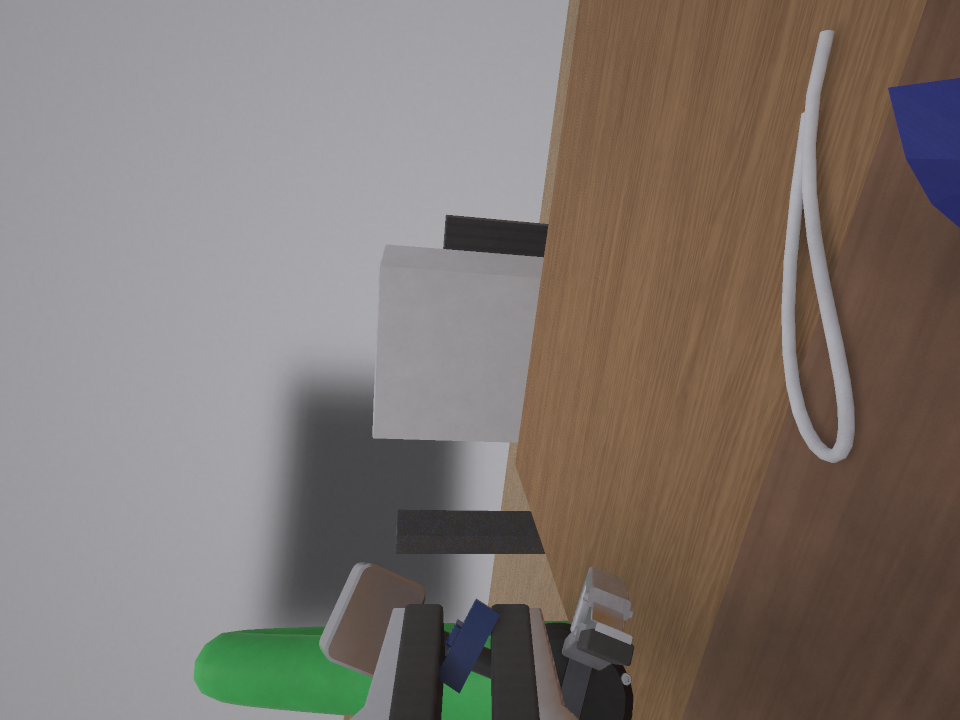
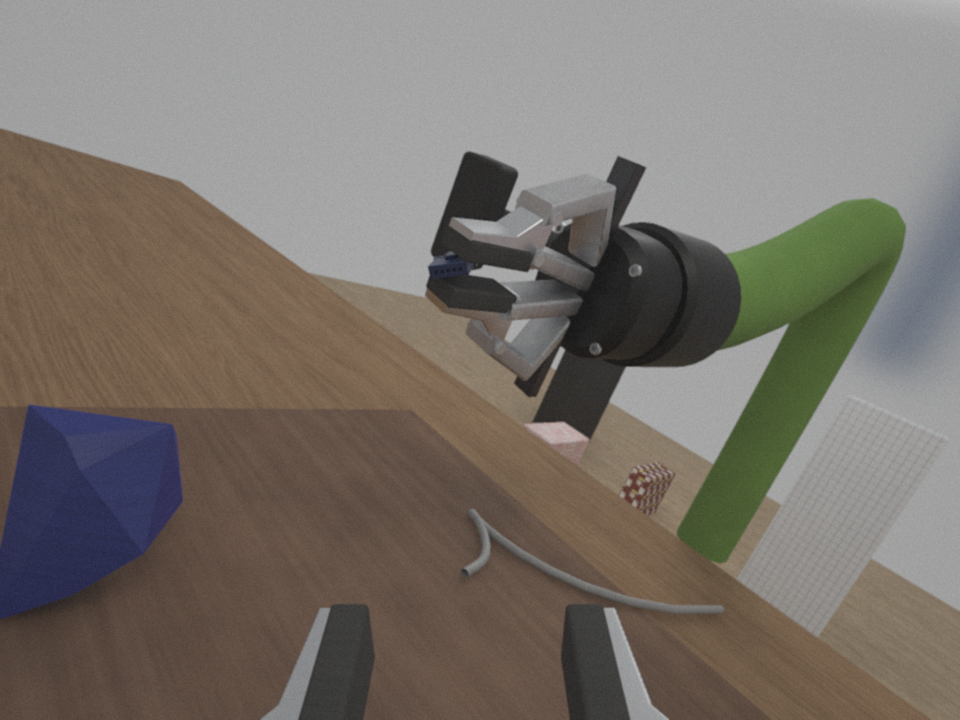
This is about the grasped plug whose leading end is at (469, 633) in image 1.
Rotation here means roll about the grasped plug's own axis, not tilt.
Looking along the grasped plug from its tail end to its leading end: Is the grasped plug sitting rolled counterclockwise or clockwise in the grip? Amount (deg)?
Clockwise, 30°
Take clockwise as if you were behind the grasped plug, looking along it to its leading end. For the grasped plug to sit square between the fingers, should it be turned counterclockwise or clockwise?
Counterclockwise
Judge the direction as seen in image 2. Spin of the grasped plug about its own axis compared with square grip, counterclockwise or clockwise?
Counterclockwise
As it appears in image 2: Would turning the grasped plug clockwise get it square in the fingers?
Yes
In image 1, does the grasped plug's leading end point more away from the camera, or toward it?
Away
